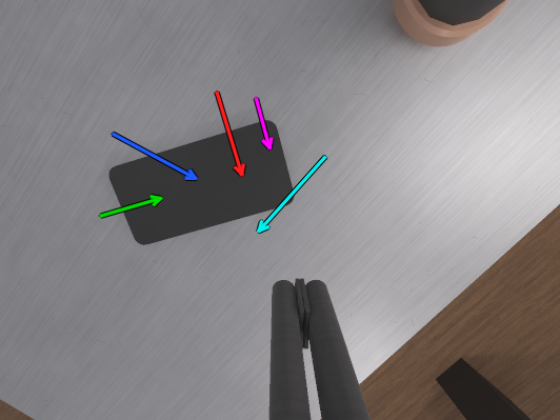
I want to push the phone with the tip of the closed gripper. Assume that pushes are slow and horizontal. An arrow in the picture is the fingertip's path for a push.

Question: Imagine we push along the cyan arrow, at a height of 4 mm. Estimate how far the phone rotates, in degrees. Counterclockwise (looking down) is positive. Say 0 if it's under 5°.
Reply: -29
